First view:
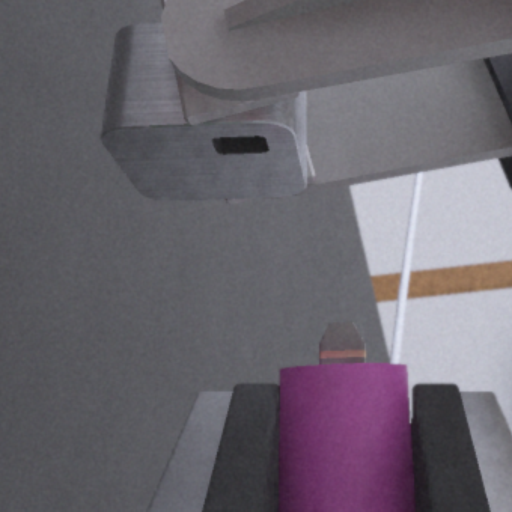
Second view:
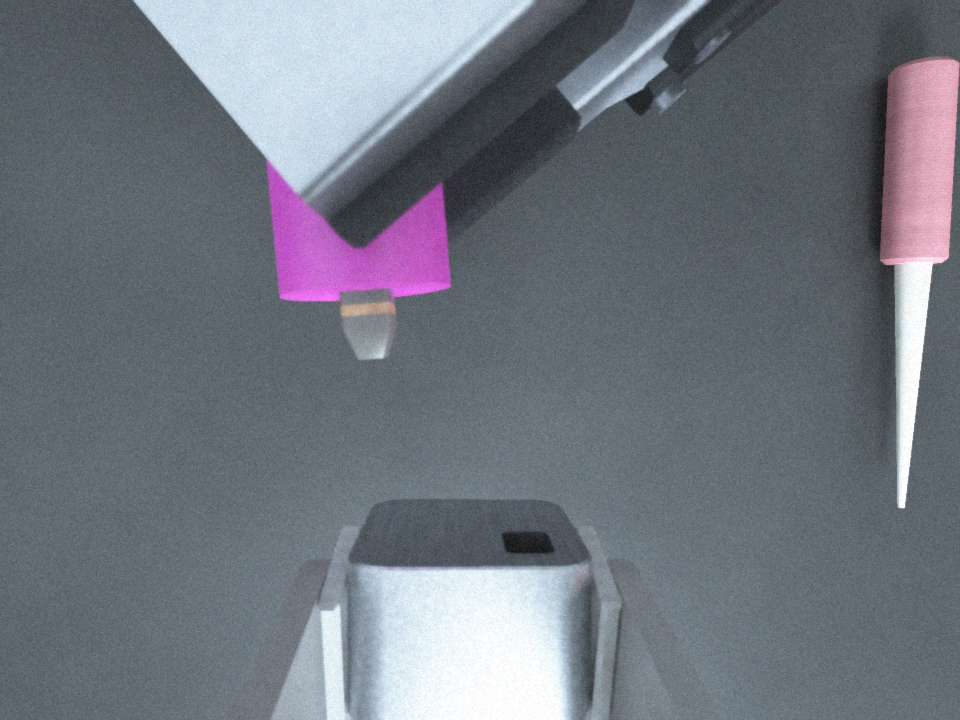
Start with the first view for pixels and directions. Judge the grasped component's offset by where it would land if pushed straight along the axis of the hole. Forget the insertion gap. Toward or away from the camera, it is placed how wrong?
Too far away from the camera

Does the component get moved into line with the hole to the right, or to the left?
left

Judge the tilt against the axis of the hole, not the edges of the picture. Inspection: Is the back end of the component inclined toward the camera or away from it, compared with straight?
The back end is inclined 5.5° away from the camera.

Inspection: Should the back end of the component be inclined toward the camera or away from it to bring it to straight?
The back end should be inclined 5.5° toward the camera.
